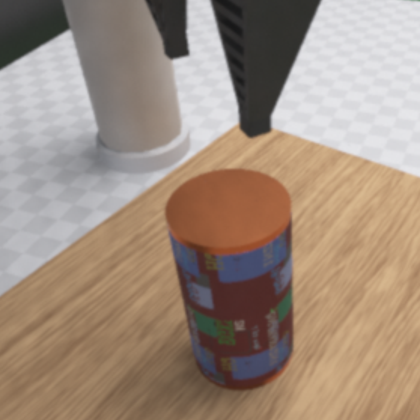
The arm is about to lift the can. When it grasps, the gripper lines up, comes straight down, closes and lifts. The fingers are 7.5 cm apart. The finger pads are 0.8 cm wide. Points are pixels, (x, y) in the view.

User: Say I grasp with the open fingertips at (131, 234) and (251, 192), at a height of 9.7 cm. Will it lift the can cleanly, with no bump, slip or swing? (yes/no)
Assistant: no
